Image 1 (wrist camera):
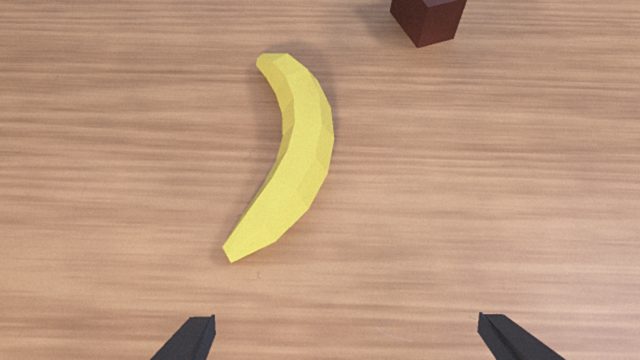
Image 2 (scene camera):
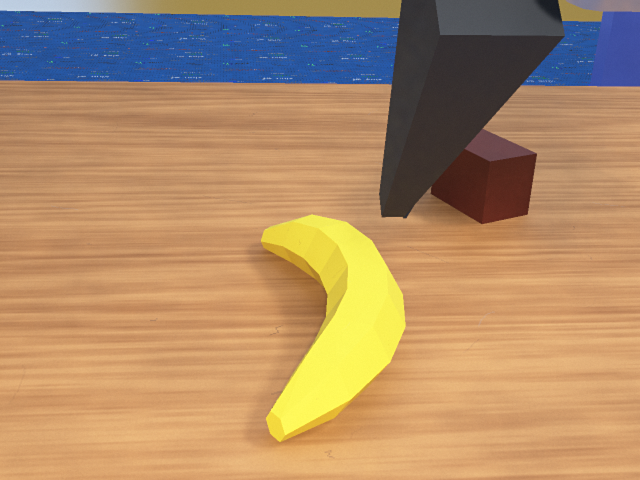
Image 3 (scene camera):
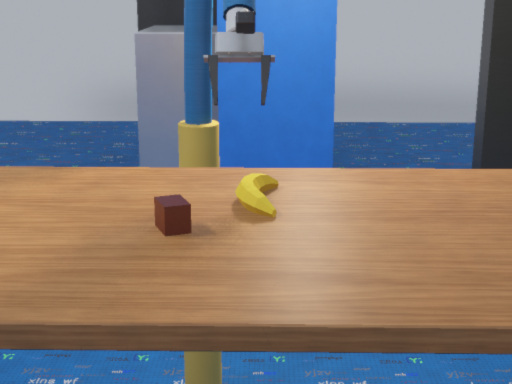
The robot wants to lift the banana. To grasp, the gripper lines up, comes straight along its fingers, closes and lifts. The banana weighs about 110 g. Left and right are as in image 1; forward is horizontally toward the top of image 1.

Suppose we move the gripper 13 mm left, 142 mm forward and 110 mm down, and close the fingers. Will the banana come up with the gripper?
Yes

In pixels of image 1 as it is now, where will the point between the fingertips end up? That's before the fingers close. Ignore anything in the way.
[308, 147]

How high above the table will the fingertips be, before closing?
12 mm
